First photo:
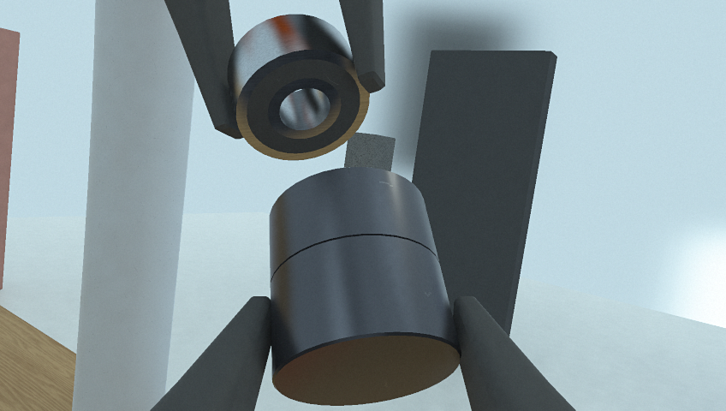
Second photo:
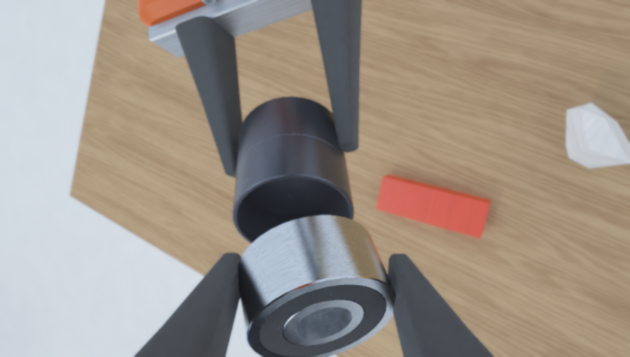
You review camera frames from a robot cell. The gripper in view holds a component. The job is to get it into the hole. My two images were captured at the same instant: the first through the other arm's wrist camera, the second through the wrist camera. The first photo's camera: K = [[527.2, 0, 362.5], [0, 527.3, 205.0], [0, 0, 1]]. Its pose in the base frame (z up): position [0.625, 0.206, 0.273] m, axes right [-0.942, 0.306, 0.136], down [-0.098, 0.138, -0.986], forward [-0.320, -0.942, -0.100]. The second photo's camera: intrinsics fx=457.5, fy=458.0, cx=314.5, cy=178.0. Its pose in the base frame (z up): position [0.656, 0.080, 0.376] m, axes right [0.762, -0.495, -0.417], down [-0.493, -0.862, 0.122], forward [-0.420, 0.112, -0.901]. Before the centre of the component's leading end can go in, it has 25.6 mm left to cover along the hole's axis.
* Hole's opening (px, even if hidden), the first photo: (347, 217)
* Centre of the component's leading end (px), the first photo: (305, 109)
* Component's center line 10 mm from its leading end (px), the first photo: (296, 86)
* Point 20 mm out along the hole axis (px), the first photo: (339, 155)
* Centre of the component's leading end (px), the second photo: (306, 263)
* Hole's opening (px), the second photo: (293, 218)
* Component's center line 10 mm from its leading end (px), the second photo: (317, 299)
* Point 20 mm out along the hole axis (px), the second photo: (295, 275)
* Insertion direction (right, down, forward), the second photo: [-0.06, -0.70, 0.71]
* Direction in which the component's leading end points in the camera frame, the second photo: [-0.24, -0.67, 0.70]
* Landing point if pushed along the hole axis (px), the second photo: (302, 186)
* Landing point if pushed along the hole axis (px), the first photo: (311, 190)
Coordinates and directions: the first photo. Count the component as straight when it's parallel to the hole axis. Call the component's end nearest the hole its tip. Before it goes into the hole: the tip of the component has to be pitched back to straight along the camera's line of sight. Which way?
Away from the lens
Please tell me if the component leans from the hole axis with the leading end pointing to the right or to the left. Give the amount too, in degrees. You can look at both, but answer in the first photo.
10 degrees right
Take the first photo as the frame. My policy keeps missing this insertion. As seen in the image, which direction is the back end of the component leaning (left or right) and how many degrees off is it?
Left, 10 degrees
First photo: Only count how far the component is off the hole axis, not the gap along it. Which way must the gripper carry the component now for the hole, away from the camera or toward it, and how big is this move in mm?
Away from the camera, 11.4 mm.
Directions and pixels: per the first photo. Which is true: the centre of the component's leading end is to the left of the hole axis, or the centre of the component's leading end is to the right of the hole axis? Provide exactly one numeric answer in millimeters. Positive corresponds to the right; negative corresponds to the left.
-7.4
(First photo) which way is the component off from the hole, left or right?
left
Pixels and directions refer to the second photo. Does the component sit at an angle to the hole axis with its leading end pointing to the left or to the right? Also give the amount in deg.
10 degrees left
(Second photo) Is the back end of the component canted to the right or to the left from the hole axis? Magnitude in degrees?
10 degrees right
